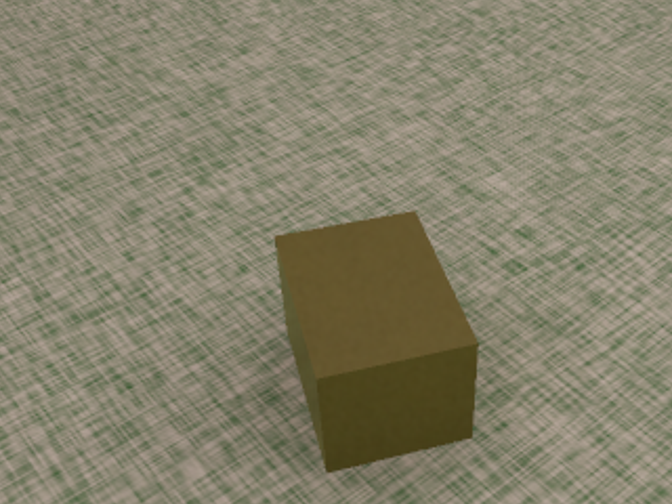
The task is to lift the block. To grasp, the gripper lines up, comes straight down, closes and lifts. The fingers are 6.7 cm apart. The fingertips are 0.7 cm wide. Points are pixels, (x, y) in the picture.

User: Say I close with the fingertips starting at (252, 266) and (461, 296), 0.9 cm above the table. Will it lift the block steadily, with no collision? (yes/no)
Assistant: no
